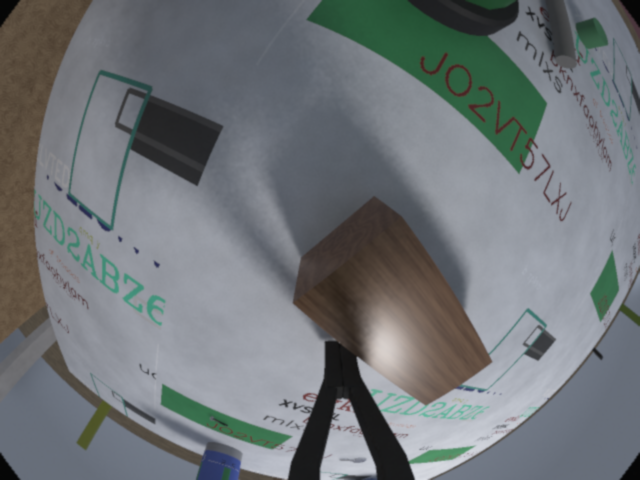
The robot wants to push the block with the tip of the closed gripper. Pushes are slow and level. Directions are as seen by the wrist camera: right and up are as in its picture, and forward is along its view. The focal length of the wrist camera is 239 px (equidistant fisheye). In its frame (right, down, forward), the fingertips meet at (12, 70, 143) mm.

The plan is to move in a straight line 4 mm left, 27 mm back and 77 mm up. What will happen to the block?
It slides, and turns clockwise by about 25° (seen from above).
